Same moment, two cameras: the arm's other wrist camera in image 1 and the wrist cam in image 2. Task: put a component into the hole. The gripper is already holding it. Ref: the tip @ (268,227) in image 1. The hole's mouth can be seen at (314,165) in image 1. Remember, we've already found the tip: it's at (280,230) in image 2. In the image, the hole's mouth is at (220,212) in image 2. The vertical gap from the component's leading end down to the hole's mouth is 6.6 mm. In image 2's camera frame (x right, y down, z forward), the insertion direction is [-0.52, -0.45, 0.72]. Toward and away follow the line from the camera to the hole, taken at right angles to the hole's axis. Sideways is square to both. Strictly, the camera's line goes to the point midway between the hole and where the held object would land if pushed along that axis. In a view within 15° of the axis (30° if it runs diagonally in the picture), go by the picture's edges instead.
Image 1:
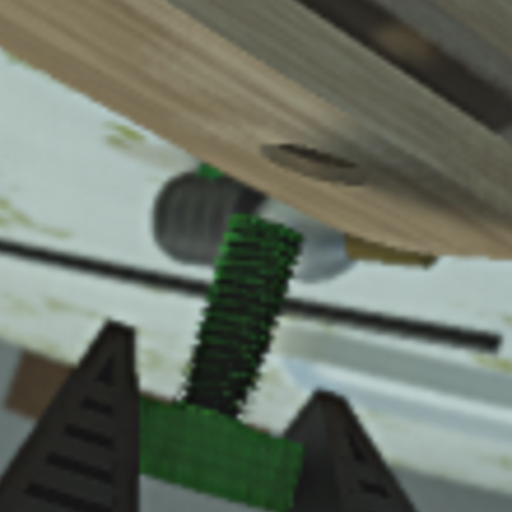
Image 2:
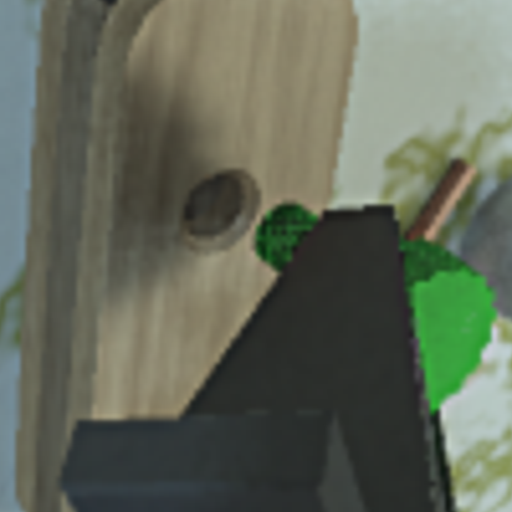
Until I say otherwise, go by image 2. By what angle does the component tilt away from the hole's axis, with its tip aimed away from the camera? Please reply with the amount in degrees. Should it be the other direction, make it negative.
0

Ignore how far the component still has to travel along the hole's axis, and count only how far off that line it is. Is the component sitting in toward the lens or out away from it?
out

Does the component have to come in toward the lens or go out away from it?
in
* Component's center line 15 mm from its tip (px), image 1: (222,372)
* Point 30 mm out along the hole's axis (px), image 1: (223,463)
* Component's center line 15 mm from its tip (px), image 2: (358,295)
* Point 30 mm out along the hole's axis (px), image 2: (377,345)
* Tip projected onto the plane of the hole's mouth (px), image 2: (248,204)
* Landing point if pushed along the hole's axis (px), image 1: (287,165)
